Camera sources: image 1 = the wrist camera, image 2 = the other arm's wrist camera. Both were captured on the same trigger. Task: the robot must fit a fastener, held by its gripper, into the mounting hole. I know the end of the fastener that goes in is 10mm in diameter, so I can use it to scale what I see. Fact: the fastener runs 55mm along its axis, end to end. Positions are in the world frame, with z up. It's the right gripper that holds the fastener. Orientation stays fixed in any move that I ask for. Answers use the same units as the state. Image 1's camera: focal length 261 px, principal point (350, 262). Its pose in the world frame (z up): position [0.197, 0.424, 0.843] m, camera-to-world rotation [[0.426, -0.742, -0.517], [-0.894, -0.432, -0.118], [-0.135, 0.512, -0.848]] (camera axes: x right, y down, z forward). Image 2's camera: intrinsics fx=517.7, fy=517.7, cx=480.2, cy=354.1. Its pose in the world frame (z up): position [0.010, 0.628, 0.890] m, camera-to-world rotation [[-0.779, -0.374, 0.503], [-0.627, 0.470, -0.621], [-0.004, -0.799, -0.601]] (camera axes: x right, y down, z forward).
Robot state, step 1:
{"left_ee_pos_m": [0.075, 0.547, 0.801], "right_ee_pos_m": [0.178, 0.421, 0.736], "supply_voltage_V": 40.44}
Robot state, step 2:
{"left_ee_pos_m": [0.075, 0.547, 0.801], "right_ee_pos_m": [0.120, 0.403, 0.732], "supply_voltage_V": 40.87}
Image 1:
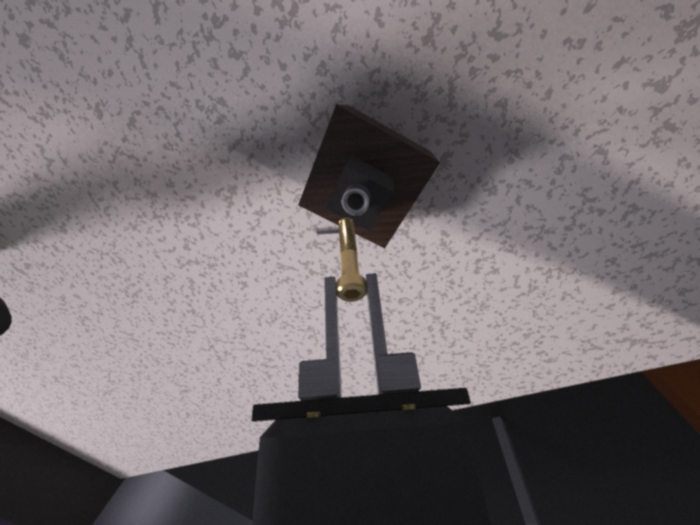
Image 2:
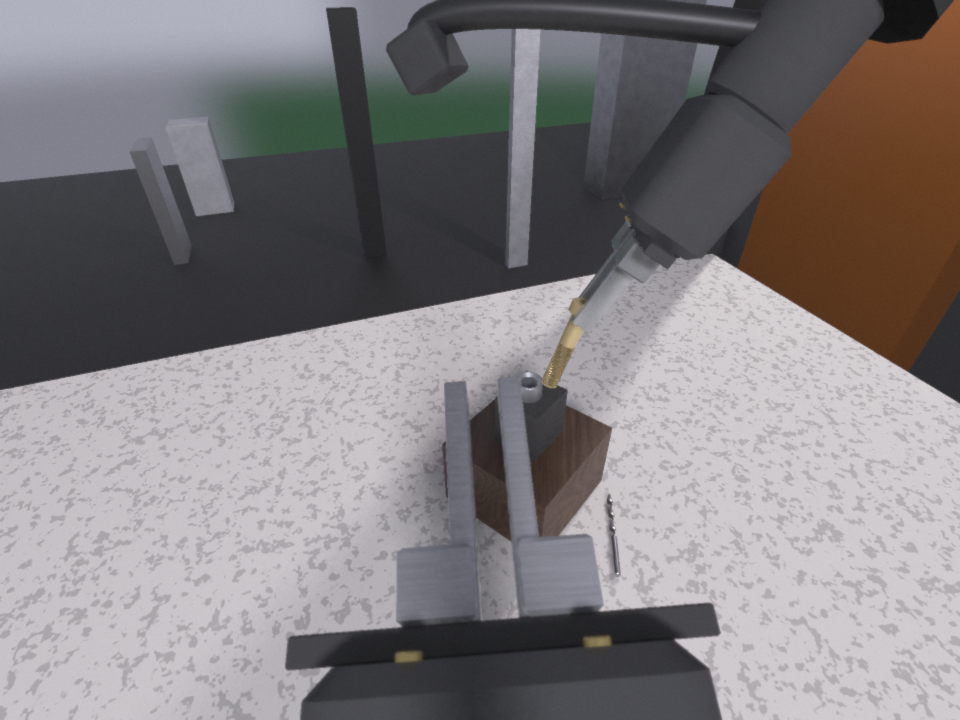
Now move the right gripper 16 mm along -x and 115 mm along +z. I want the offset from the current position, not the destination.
[-0.016, 0.000, 0.115]
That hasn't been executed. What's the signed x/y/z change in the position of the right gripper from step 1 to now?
[-0.058, -0.018, -0.004]
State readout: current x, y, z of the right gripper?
[0.120, 0.403, 0.732]
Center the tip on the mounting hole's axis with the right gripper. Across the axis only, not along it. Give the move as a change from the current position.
[0.014, 0.001, 0.000]
